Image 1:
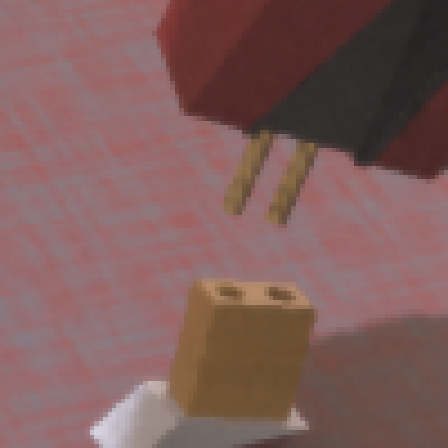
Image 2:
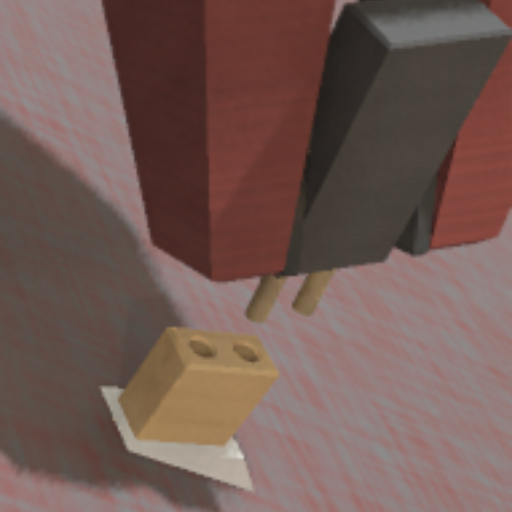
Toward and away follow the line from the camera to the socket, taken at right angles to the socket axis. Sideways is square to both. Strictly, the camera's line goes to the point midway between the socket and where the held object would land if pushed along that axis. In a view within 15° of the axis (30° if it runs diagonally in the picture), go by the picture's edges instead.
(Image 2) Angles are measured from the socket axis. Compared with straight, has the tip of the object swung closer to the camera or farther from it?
farther
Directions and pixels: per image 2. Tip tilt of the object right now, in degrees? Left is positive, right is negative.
-6.9°
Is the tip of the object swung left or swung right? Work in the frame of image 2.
It's swung right.
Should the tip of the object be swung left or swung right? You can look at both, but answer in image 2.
It should be swung left.
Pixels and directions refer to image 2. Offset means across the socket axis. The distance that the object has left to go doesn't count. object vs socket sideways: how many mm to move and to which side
2.0 mm, left
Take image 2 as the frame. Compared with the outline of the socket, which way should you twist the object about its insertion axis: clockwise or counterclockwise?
Twist it clockwise.
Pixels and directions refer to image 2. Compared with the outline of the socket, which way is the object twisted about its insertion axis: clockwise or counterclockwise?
It's twisted counterclockwise.
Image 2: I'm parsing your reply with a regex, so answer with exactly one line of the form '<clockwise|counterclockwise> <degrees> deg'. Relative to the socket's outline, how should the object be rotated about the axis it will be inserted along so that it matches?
clockwise 7.0 deg
